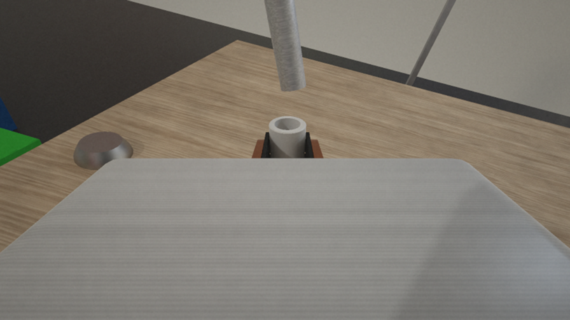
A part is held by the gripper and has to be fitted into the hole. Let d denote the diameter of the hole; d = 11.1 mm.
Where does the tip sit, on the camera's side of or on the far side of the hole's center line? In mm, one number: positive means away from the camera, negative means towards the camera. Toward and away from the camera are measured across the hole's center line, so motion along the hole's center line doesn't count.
+2.0
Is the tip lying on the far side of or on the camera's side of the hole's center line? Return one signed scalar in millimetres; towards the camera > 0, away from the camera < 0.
-2.0
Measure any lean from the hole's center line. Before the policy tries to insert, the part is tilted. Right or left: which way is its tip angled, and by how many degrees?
Right, 10.1 degrees
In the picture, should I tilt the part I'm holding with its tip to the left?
Yes
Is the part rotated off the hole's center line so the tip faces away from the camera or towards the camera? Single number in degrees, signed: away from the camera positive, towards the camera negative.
-5.4
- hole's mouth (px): (287, 123)
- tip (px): (293, 87)
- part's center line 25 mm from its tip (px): (281, 15)
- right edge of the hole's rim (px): (300, 123)
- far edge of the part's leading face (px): (293, 84)
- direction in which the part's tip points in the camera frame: [0.17, 0.85, 0.49]
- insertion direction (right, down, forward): [0.00, 0.81, 0.58]
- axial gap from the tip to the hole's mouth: 14.8 mm
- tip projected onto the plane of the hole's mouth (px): (293, 121)
